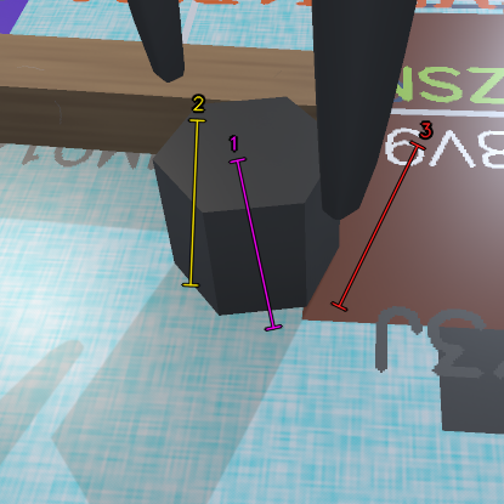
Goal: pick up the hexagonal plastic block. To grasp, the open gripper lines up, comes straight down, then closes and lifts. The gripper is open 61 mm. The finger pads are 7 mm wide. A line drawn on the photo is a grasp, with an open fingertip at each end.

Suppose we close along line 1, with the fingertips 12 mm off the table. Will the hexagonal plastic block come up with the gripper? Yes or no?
Yes
